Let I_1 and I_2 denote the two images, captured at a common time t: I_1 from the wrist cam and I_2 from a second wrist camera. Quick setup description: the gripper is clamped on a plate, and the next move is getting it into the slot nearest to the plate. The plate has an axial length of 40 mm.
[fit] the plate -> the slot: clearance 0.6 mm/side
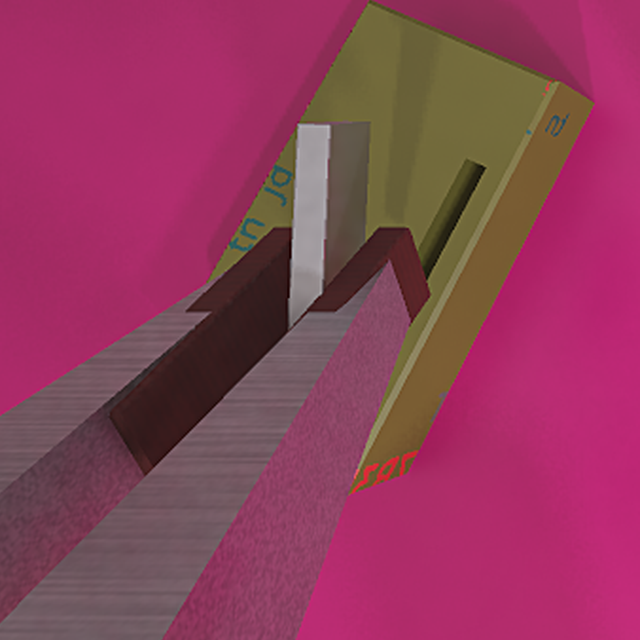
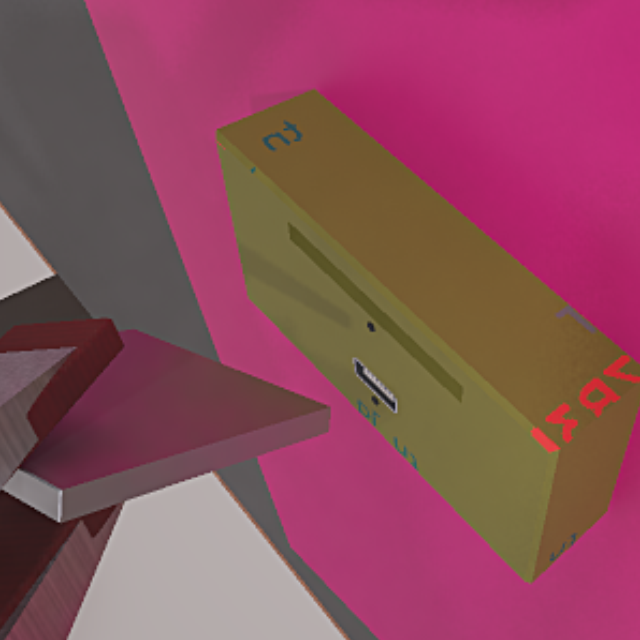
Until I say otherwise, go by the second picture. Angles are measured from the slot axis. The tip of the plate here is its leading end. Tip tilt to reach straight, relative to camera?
25° toward the camera.

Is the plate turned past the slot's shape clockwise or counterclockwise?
counterclockwise

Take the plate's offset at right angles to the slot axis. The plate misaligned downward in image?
No

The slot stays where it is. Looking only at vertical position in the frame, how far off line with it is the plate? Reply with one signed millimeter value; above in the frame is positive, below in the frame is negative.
+2.8 mm

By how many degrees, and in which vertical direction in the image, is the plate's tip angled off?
15° down

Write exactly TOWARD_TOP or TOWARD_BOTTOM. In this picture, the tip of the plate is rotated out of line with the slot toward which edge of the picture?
TOWARD_BOTTOM

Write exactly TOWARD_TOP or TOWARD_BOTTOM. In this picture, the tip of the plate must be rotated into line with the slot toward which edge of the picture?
TOWARD_TOP
